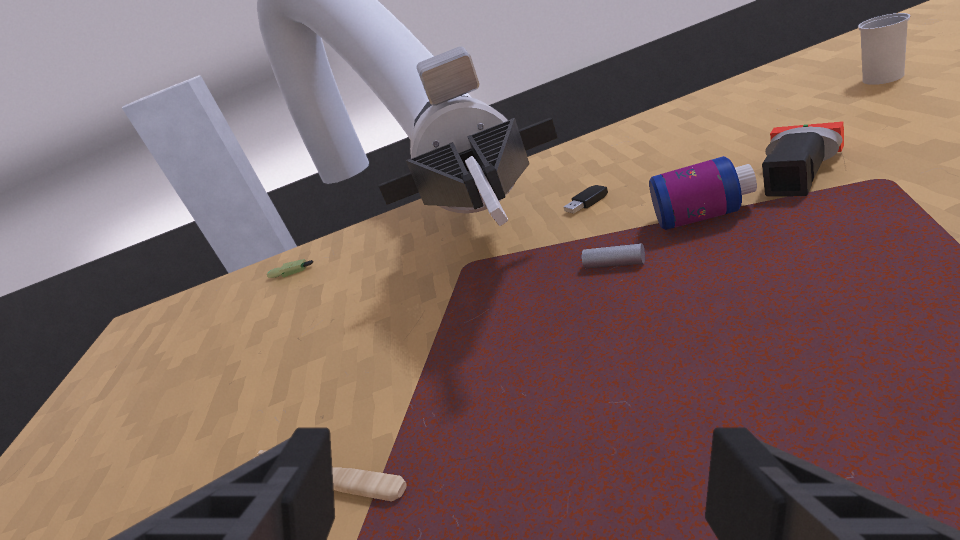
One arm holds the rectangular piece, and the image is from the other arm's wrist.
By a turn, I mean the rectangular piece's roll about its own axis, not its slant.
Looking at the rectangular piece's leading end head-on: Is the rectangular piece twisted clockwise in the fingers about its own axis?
No
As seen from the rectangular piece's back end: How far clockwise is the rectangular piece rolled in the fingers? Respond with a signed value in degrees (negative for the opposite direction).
16.5
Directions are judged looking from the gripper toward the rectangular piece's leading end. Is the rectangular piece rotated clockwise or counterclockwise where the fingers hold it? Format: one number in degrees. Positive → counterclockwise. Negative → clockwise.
-16.5
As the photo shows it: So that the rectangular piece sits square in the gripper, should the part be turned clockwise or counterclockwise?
Clockwise
